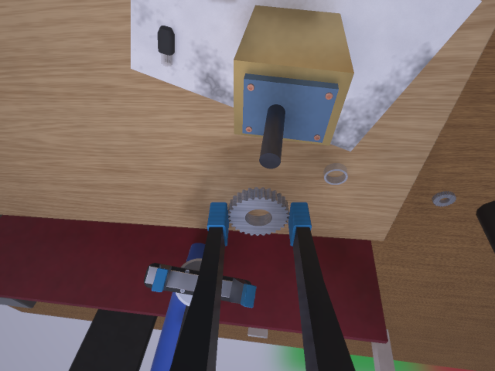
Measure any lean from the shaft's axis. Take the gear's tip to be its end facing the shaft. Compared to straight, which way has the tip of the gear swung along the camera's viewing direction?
Away from the camera
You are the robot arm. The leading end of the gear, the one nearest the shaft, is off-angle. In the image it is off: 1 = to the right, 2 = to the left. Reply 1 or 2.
2
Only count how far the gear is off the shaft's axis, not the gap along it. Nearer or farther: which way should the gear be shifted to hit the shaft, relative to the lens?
Farther
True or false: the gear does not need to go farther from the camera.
False
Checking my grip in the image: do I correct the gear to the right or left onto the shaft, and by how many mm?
Right, 3 mm
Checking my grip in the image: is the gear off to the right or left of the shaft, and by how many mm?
Left, 3 mm
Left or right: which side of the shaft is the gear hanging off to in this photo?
left
